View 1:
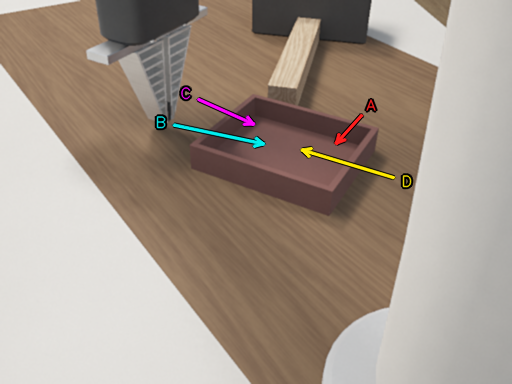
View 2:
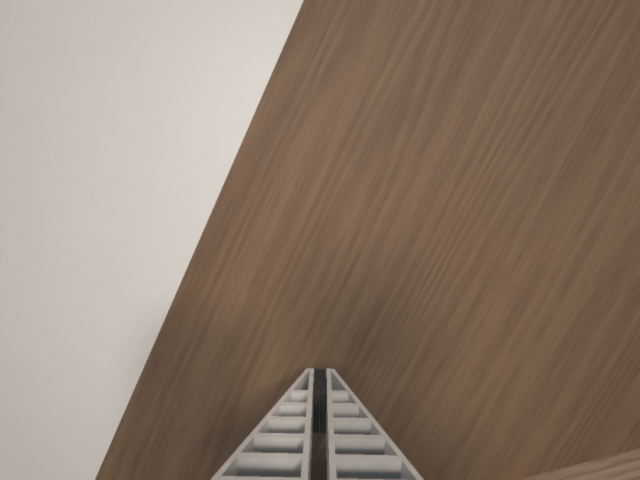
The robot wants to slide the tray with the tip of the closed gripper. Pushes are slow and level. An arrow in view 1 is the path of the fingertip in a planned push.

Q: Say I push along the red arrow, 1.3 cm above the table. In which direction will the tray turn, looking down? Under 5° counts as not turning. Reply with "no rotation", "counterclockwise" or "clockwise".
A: clockwise
